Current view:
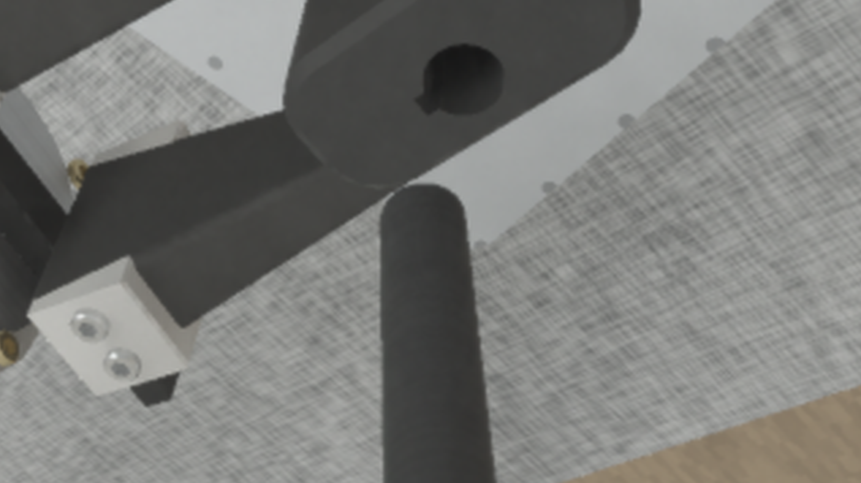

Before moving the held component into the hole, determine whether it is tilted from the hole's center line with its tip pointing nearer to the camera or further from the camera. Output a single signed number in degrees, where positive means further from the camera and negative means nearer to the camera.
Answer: +9
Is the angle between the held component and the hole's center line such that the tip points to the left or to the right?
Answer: left
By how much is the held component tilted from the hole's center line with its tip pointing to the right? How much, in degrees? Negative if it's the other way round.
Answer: -5
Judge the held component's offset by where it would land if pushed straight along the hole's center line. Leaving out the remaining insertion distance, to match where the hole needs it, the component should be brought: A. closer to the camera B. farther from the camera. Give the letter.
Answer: A
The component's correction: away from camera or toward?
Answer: Toward the camera.
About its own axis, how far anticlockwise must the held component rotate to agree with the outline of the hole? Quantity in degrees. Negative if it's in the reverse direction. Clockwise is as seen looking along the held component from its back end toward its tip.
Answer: -30
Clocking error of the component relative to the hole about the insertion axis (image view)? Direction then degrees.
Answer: CCW 30 deg
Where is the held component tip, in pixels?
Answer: (422, 221)
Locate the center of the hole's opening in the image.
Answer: (463, 80)
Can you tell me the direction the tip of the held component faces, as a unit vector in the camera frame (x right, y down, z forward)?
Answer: [0.09, -0.60, 0.79]
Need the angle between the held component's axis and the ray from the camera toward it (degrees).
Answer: 28
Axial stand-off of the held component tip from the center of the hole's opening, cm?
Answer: 2.30 cm
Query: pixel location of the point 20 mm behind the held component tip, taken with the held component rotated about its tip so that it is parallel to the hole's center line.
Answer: (405, 363)
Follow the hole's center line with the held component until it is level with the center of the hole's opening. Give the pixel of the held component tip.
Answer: (438, 89)
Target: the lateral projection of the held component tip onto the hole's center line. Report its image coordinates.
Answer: (450, 212)
